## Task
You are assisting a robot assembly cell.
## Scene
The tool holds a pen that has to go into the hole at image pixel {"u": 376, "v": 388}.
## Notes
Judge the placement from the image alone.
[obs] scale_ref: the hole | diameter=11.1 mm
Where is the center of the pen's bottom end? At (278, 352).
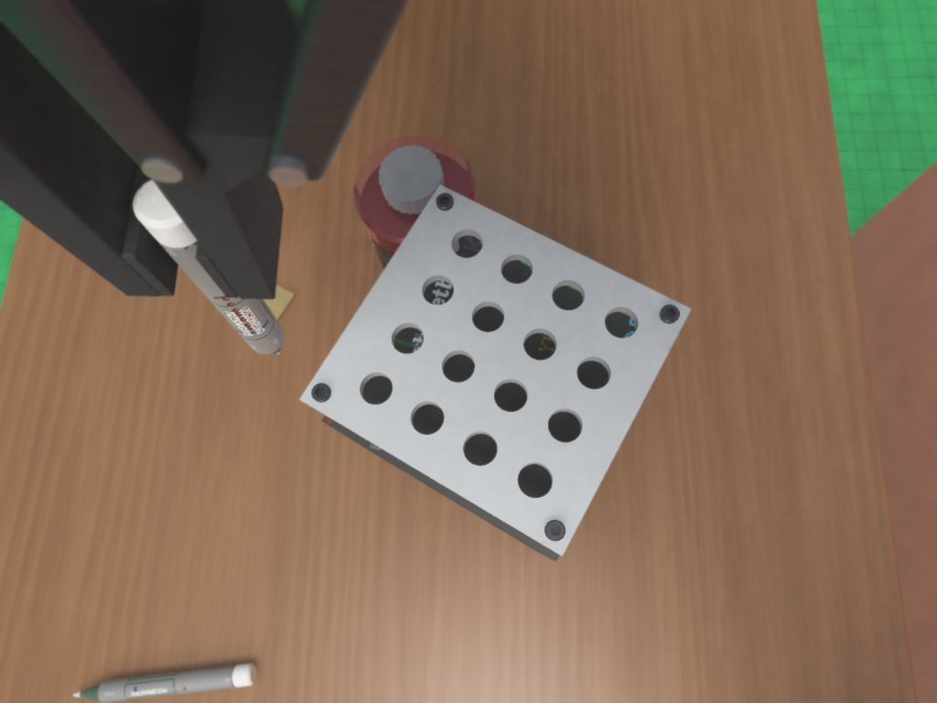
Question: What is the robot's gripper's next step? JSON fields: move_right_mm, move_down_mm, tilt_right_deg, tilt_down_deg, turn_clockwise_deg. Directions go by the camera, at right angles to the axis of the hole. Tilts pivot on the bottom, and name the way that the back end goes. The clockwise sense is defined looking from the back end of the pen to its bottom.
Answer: {"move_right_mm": 25.9, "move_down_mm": 6.5, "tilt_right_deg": -7, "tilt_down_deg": 0, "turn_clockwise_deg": 0}
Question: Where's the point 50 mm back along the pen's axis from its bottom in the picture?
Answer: (232, 291)
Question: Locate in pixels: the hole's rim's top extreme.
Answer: (376, 372)
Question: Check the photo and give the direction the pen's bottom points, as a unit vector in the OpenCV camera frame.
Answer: [-0.07, 0.28, 0.96]
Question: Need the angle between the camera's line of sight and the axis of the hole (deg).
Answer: 17 deg
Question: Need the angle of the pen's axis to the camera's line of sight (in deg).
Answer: 20 deg
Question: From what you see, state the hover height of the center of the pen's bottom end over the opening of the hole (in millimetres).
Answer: 22.2 mm
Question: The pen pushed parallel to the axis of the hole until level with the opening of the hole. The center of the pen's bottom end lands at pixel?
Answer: (300, 370)
